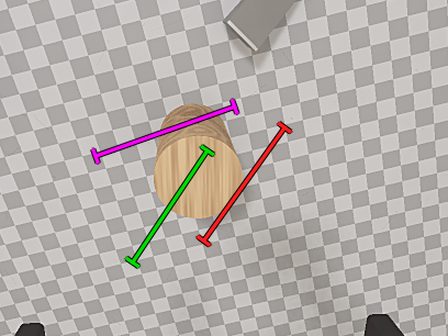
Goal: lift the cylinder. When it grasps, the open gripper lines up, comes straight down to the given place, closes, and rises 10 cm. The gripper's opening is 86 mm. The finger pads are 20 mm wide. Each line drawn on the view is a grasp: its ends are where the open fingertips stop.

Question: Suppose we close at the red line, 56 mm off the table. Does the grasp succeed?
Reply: No.
